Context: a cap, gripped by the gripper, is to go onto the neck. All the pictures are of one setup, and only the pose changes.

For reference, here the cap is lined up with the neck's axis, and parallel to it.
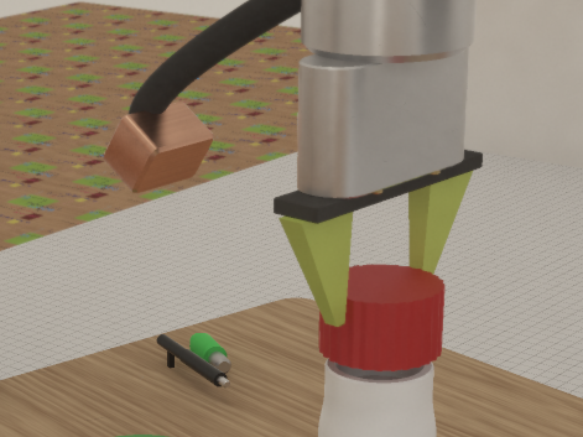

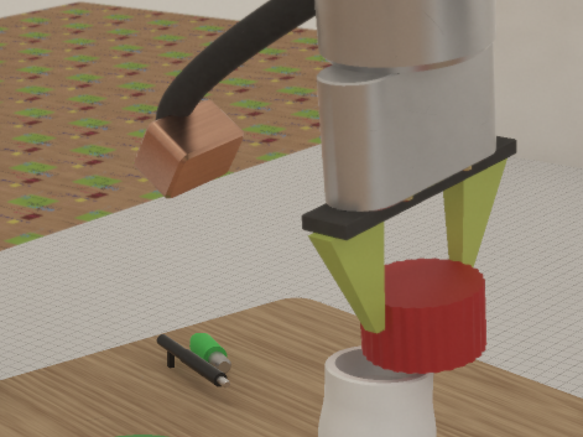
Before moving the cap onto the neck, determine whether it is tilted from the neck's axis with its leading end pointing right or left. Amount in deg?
right, 5°

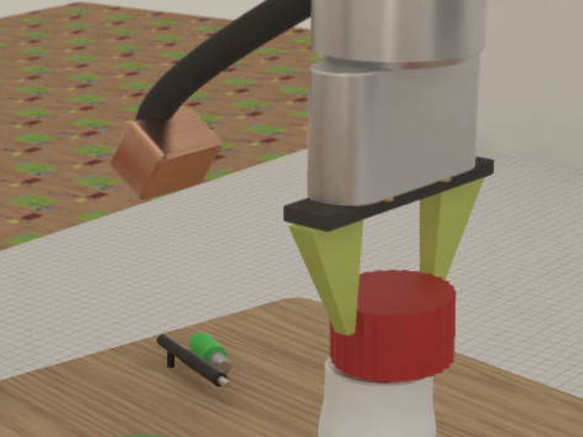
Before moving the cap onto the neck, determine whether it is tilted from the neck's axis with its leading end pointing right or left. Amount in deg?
right, 2°

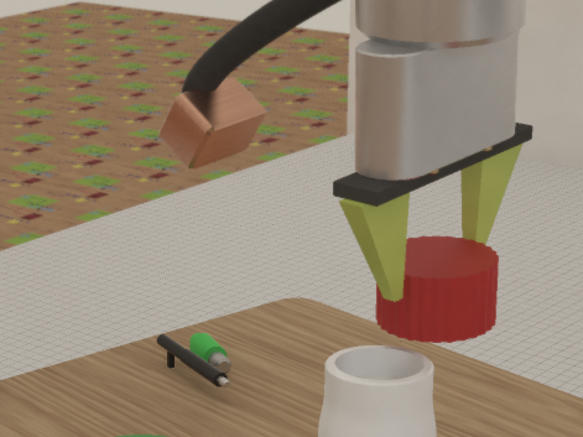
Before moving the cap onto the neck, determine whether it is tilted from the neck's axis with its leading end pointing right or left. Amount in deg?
right, 1°

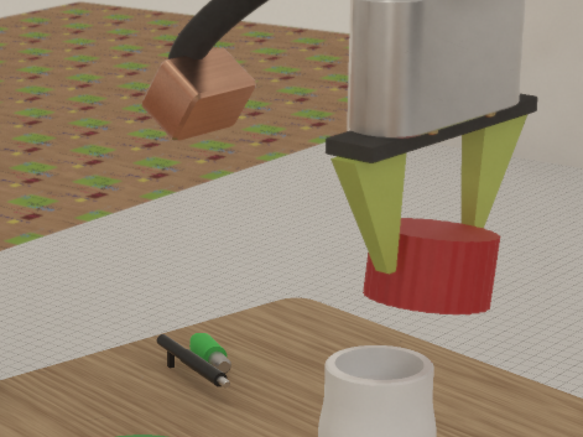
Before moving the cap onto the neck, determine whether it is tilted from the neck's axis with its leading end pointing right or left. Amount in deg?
left, 5°

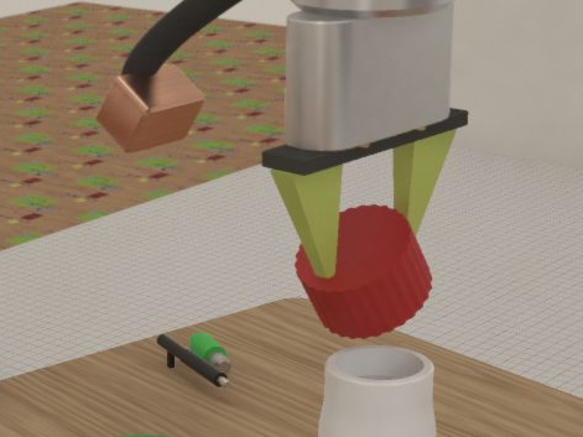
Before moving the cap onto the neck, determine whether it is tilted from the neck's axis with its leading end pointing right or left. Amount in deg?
right, 20°
